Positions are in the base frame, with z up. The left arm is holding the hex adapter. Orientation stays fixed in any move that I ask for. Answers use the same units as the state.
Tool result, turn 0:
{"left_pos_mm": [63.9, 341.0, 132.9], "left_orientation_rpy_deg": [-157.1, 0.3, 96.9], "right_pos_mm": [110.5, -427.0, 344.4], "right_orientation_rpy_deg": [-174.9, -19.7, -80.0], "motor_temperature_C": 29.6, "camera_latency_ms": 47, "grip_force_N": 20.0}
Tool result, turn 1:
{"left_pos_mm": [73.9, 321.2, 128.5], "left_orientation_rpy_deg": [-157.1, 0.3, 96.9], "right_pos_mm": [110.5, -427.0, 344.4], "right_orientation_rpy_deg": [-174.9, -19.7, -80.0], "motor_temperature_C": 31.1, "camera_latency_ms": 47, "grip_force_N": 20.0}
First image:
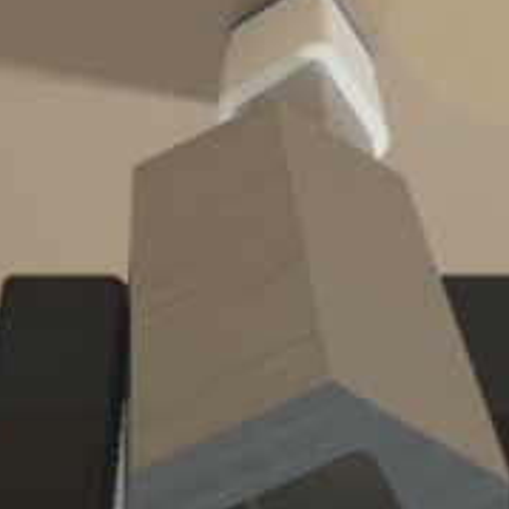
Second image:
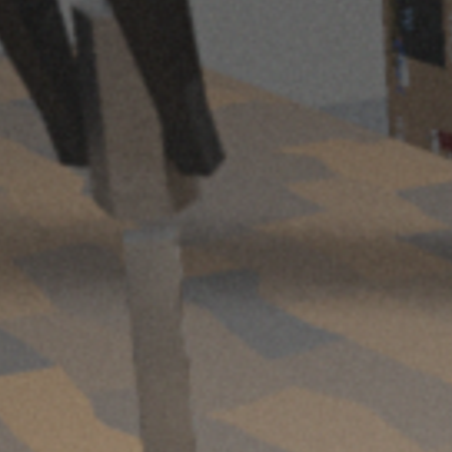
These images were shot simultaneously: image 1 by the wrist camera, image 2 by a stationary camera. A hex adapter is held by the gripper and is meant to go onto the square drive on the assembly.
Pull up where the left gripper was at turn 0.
[63.9, 341.0, 132.9]
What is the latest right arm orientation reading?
[-174.9, -19.7, -80.0]
